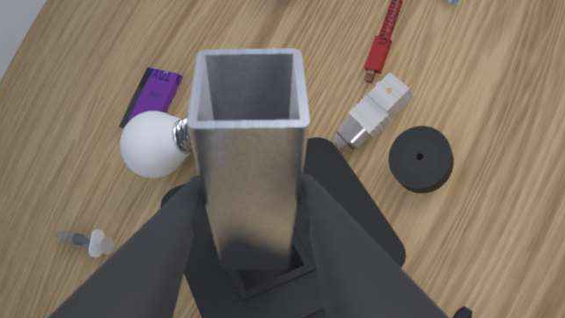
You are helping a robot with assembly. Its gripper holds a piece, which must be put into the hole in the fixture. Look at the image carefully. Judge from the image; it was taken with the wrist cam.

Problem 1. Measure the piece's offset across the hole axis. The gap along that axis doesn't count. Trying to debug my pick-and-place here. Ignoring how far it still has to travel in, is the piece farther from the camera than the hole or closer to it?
Closer

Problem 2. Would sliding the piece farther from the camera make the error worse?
No

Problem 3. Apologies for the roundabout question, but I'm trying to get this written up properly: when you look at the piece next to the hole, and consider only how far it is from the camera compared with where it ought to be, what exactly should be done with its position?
Move it farther from the camera

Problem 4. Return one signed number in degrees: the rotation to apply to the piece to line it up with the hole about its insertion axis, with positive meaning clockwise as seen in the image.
-24

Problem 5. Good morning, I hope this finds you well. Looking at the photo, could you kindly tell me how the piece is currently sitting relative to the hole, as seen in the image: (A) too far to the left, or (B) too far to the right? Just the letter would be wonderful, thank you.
A
